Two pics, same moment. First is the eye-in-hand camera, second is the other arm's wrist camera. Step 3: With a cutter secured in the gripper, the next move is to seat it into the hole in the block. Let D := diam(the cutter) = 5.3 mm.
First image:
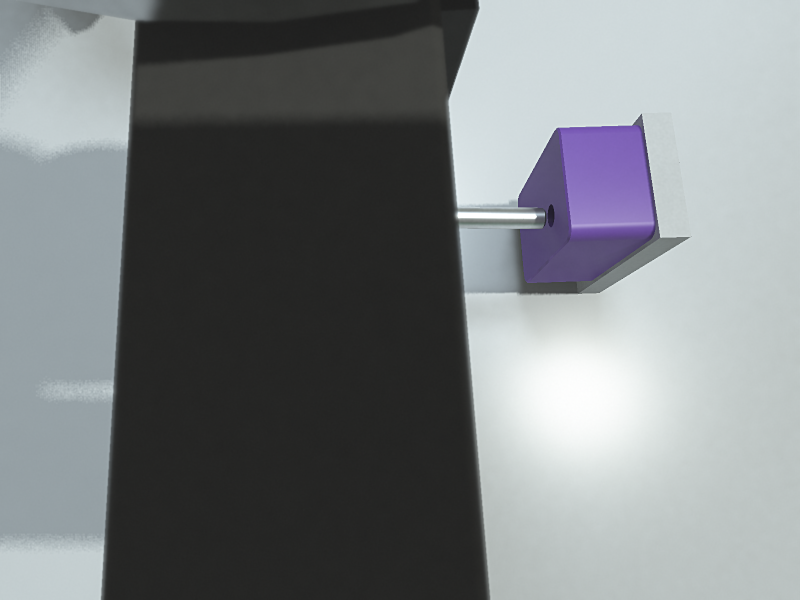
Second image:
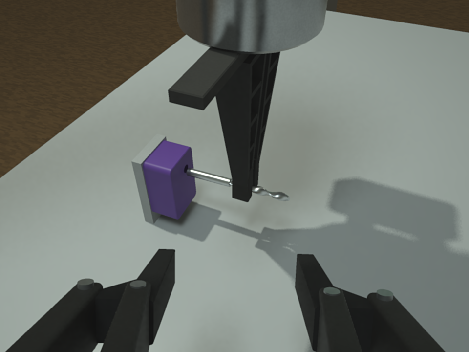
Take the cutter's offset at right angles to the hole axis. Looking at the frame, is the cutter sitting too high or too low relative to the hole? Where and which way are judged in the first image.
Too low
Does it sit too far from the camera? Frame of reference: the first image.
Yes.
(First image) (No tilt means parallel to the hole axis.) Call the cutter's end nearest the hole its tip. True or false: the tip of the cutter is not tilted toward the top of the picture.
True
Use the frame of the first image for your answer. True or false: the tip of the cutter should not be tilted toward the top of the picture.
False
